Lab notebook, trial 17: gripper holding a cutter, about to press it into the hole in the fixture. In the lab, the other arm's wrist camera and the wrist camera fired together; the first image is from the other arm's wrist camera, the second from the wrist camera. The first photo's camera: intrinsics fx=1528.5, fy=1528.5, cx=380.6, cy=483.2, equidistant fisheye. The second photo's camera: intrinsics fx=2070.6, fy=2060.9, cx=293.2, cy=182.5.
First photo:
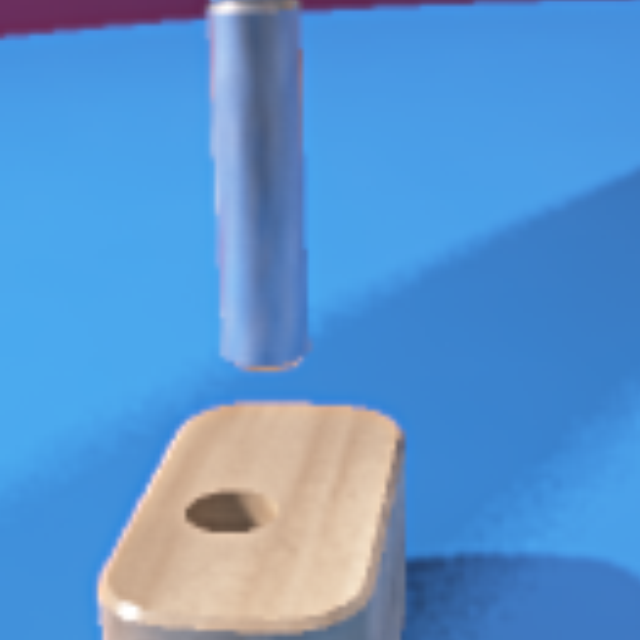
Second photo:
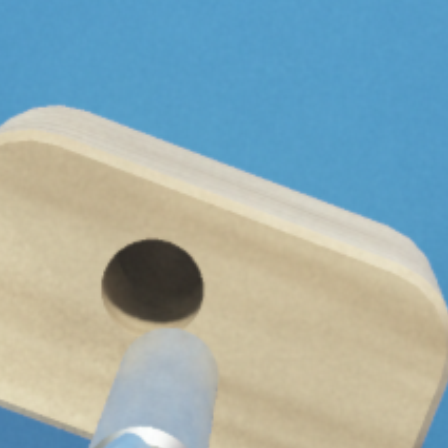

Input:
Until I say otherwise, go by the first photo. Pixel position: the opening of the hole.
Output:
(232, 511)
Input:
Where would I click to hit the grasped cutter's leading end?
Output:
(266, 359)
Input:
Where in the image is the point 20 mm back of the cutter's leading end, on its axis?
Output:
(260, 203)
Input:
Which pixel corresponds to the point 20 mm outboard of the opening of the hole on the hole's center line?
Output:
(224, 364)
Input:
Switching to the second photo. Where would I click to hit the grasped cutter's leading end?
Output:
(169, 374)
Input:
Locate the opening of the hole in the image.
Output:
(152, 289)
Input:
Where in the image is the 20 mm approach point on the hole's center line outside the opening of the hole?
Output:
(140, 324)
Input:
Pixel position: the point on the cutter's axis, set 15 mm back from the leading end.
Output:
(160, 407)
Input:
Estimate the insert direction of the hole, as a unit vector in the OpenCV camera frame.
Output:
[0.00, -0.14, 0.99]
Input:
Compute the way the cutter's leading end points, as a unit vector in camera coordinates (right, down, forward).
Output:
[0.00, -0.13, 0.99]
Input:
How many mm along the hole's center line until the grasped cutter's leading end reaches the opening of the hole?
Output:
18.9 mm
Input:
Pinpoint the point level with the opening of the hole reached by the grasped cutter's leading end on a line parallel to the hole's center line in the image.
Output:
(178, 337)
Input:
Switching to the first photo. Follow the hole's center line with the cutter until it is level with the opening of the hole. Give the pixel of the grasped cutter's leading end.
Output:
(271, 495)
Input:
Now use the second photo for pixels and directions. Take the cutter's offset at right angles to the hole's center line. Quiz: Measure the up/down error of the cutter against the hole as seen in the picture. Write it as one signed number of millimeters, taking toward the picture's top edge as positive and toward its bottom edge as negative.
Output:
-5.7 mm
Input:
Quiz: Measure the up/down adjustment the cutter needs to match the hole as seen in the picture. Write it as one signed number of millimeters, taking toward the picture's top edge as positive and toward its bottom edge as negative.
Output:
+5.7 mm
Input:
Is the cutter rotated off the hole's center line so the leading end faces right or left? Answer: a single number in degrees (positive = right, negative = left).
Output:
0
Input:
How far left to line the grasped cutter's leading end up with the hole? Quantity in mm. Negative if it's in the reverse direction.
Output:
3.0
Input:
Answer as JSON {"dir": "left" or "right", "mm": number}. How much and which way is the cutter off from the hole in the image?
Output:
{"dir": "right", "mm": 3.0}
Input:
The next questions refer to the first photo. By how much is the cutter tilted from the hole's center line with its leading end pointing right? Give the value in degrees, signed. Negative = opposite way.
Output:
0
